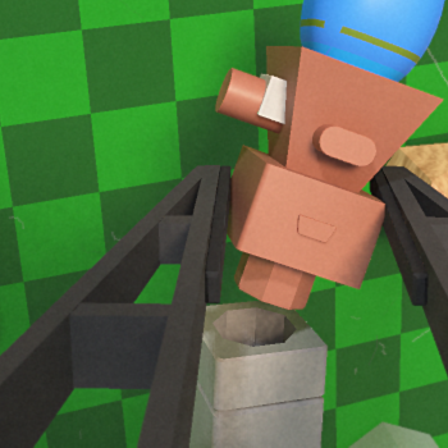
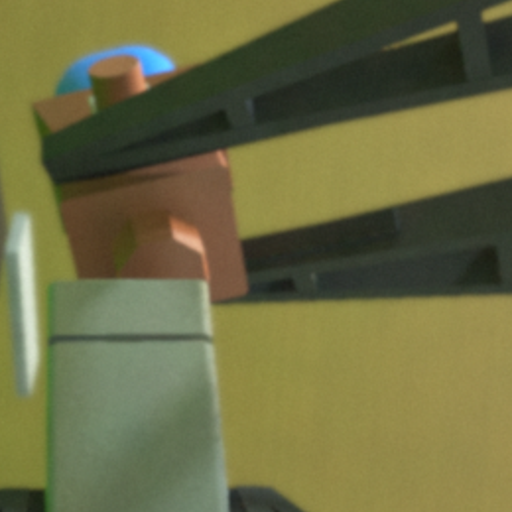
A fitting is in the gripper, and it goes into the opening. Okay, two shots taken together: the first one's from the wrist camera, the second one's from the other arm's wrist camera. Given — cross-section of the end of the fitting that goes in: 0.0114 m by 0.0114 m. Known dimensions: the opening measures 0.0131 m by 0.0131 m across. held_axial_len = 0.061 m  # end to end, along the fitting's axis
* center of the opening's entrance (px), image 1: [254, 326]
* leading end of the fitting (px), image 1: [268, 294]
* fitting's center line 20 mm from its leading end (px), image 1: [309, 176]
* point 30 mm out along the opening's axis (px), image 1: [264, 152]
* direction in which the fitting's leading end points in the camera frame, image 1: [-0.34, 0.94, -0.03]
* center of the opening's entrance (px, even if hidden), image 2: [125, 326]
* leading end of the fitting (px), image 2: [163, 277]
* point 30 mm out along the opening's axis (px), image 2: [118, 155]
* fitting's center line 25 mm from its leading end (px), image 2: [140, 189]
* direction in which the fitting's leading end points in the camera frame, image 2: [0.06, 0.53, -0.84]
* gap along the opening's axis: 7.9 mm
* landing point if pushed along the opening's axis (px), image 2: [166, 326]
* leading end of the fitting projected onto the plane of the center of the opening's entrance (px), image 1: [265, 340]
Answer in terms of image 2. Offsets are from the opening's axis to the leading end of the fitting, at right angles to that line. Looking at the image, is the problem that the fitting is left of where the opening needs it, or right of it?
It's right of it.
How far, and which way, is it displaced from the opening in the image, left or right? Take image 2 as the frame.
5.1 mm right
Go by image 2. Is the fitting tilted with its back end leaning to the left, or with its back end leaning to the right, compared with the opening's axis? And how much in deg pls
5 degrees left
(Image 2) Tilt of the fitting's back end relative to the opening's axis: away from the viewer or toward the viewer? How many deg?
19 degrees away
